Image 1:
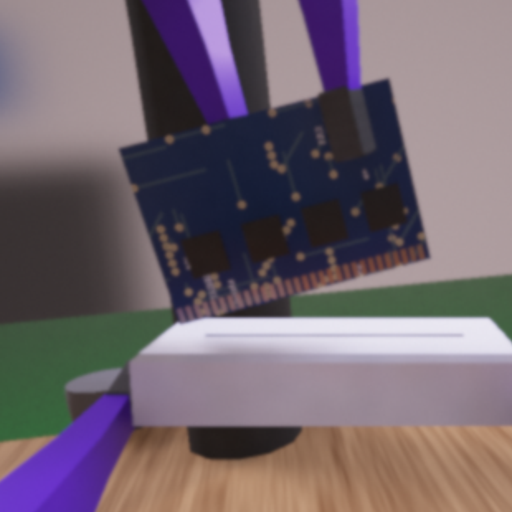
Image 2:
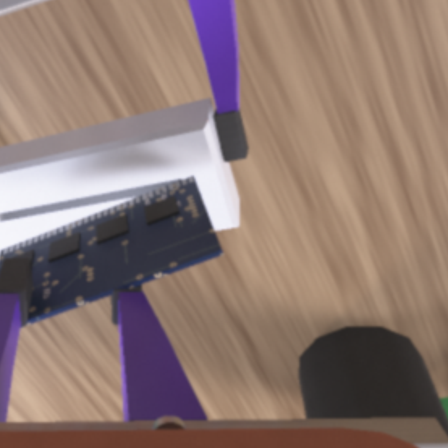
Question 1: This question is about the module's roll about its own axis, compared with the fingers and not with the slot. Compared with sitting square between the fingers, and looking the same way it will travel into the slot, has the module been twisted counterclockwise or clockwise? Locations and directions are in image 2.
counterclockwise

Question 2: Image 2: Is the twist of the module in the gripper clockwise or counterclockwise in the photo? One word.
counterclockwise

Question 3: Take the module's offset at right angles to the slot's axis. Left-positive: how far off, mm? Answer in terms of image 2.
-4.3 mm

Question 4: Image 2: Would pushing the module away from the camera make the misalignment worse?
No

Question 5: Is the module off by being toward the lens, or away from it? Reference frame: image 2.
Toward the lens, 5.1 mm.

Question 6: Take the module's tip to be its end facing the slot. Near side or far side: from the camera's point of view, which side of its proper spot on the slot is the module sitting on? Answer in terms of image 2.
Near side

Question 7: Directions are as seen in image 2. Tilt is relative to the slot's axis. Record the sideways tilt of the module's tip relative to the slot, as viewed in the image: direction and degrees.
Left, 8°

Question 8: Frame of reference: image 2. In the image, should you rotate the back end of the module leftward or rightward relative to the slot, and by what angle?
Leftward, 8°

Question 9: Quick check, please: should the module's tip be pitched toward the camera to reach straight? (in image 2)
Yes

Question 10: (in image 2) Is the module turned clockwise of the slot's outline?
No.
